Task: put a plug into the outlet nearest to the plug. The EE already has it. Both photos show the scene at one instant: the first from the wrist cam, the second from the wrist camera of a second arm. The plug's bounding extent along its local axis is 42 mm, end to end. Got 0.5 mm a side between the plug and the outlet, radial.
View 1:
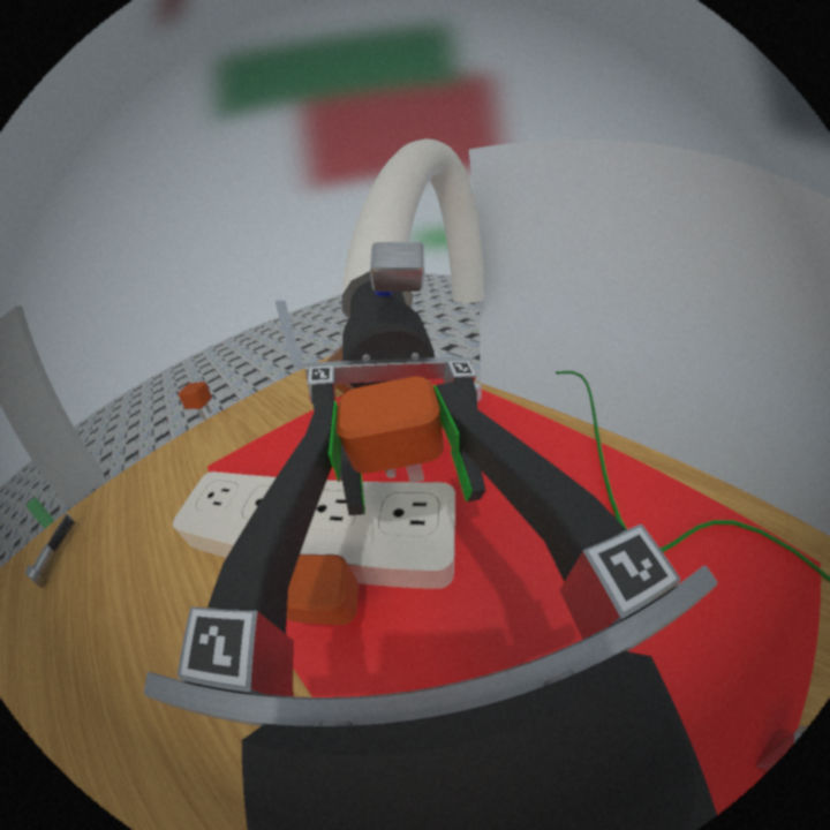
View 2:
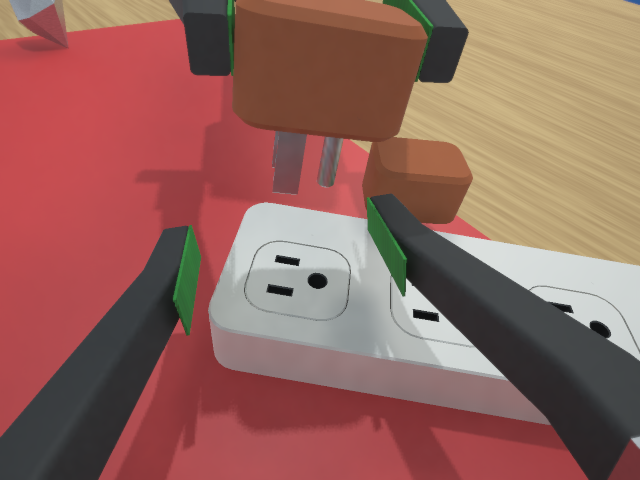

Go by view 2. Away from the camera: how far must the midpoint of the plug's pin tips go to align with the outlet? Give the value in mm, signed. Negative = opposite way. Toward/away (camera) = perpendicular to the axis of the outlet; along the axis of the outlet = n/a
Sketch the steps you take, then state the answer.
View 2: bottom at [303, 181], outlet at [299, 277]
View 1: bottom at [404, 471], outlet at [409, 513]
Let g be the gap along the axis, d the offset away from view 2's camera, and s the offset to the right in view 2
s ≈ -2.1 mm
In view 2 it looks 25.2 mm out along the axis: 0.64 g + 0.77 d + 0.01 s = 25.2
In view 1 it looks 19.0 mm out along the axis: 0.61 g - 0.78 d + 0.15 s = 19.0
Solving: g = 35.7 mm, d = 3.1 mm
=> -3.1
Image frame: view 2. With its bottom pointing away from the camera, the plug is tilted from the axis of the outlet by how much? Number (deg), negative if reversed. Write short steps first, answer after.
If it were straight, the plug would be seen about 53° from end-on
It's seen about 60° from end-on
Its rear end leans 60 - 53 = 7° away from the camera, so its bottom points toward the camera
=> -7
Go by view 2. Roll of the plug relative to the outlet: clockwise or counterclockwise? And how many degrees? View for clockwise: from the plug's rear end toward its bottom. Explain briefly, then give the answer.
Across its bottom, its midline runs from [272, 178] to [333, 184]
Matched to the outlet, that would run from [272, 175] to [333, 187]
So it's rolled about 12° counterclockwise
=> Counterclockwise, 12°
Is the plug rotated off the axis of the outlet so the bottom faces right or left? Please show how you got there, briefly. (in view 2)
Bottom at [303, 181]
30 mm back along its center line: [322, 63]
If it were straight, that would be at [315, 68]
The difference has a component of 6.5 px right
At about 4.63 px/mm, that's 6.5 / 4.63 = 1.4 mm
Its rear end leans asin(1.4 / 30) = 3° that way, so its bottom points left
=> Left
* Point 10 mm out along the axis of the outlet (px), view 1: [406, 501]
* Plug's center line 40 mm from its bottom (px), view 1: [385, 405]
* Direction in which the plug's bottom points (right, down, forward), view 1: [0.15, 0.73, 0.66]
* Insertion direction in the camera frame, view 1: [0.10, 0.82, 0.57]
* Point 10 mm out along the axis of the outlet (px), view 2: [302, 256]
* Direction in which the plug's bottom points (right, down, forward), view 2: [-0.17, 0.78, 0.61]
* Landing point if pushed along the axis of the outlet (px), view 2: [293, 269]
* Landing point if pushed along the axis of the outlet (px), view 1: [412, 517]
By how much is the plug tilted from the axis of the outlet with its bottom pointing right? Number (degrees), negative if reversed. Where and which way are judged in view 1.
4
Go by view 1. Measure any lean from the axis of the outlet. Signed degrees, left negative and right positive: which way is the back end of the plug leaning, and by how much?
-4°
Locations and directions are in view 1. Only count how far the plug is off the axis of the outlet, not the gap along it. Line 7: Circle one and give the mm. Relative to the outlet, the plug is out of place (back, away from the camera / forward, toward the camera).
Forward, toward the camera, 3.6 mm
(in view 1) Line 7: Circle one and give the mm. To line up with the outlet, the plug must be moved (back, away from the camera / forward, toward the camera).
Back, away from the camera, 3.6 mm
